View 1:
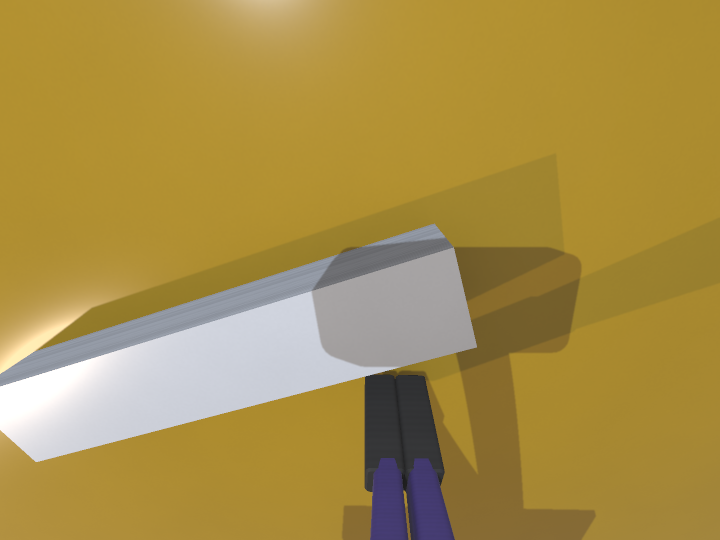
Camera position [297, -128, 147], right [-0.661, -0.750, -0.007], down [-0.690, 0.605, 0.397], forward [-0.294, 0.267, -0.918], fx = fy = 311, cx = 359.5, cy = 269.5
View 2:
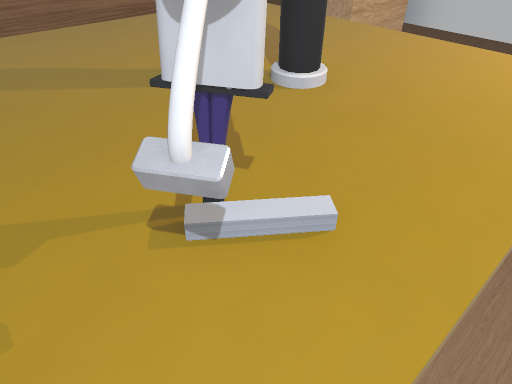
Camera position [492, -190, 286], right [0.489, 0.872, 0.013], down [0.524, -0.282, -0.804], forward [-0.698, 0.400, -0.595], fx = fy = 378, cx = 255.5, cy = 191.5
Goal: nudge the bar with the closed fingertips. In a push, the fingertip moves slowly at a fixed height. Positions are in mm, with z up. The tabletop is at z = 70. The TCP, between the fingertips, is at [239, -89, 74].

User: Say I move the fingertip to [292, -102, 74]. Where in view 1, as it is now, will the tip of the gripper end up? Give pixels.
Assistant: [295, 227]

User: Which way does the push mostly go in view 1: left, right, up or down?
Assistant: up

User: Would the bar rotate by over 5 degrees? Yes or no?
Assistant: Yes

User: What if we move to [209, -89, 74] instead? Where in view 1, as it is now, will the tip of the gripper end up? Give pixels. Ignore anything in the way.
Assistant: [450, 437]

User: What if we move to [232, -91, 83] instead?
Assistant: [417, 417]
